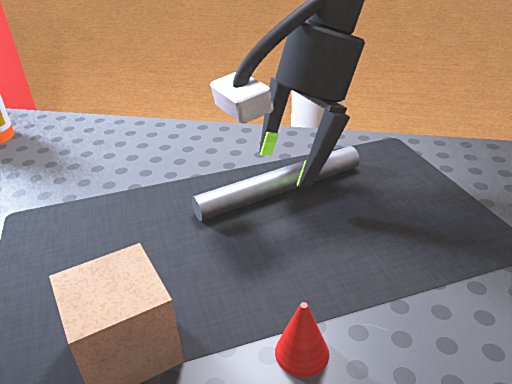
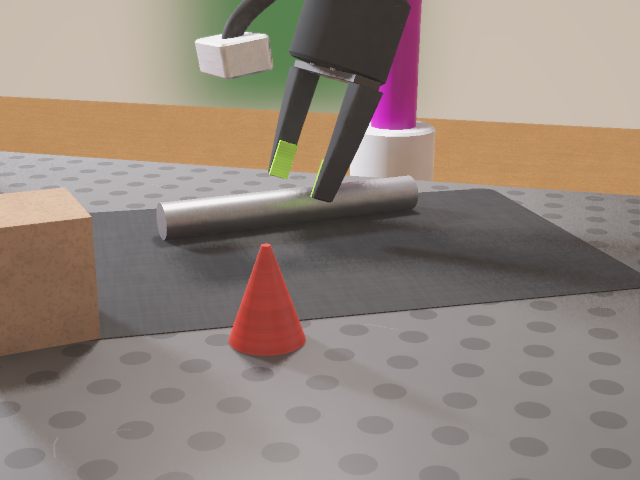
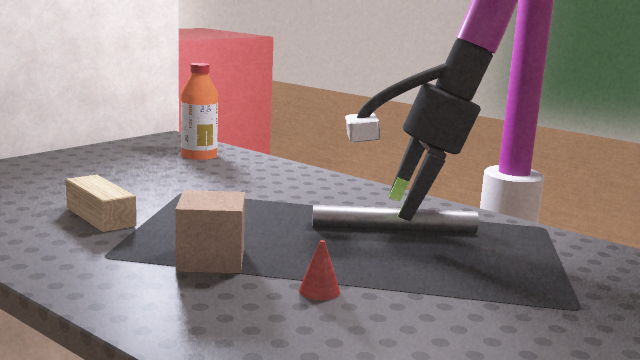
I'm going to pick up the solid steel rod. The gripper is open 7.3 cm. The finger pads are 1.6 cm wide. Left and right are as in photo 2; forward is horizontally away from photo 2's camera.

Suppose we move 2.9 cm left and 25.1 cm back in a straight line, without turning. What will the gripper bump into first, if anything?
The solid steel rod
